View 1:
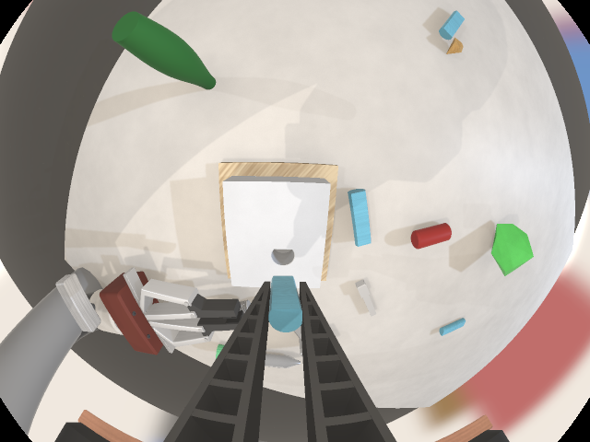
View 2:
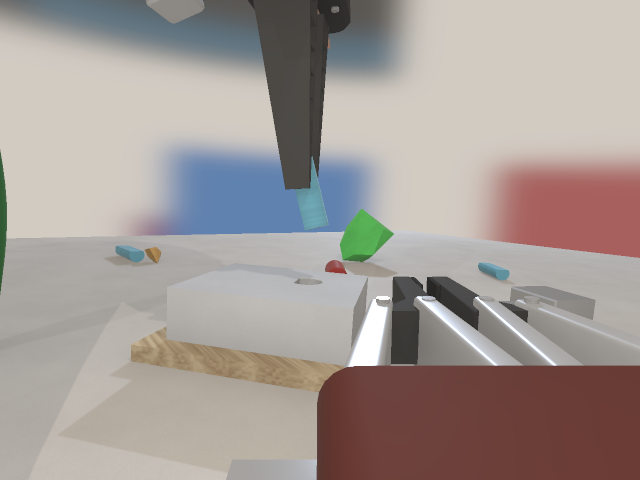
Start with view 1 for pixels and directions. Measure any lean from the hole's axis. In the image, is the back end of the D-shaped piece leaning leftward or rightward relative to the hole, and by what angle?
Rightward, 2°
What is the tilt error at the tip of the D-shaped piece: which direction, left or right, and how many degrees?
Left, 2°
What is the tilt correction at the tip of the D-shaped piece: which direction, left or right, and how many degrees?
Right, 2°
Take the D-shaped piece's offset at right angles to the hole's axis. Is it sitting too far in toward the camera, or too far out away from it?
Too far out away from it
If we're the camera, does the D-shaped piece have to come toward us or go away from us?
toward us
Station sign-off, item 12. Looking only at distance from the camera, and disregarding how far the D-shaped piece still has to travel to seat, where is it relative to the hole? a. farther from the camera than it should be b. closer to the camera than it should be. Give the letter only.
a
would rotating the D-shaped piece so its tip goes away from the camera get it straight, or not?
no
